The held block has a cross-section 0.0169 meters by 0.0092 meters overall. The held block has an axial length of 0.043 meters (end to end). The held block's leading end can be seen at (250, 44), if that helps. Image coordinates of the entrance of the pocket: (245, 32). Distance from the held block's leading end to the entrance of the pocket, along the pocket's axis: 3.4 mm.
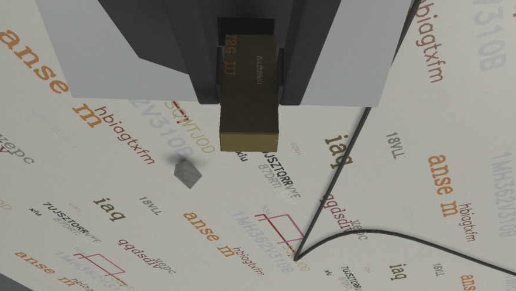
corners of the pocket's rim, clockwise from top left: (217, 17), (274, 18), (273, 47), (218, 45)
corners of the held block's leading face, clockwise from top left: (226, 34), (274, 35), (273, 53), (227, 53)
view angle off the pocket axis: 35°
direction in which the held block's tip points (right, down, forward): [0.02, -0.80, 0.60]
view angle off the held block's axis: 41°
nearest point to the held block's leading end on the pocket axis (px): (245, 38)
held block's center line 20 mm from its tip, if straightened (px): (248, 83)
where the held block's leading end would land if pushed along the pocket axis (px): (250, 38)
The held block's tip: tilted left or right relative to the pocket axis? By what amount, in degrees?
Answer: 2° left
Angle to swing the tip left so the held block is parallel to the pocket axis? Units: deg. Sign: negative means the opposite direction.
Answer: -2
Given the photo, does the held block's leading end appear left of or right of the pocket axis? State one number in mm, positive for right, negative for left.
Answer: 1.8
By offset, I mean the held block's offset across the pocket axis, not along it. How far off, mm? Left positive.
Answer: -1.8 mm
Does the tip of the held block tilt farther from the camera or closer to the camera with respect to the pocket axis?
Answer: closer
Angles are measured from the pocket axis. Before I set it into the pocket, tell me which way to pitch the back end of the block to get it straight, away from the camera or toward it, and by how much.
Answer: Toward the camera by 4°
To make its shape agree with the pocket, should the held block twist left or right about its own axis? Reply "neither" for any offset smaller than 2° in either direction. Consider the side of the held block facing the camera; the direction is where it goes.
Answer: neither
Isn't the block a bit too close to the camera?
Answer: No
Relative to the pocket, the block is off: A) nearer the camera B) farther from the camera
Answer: B
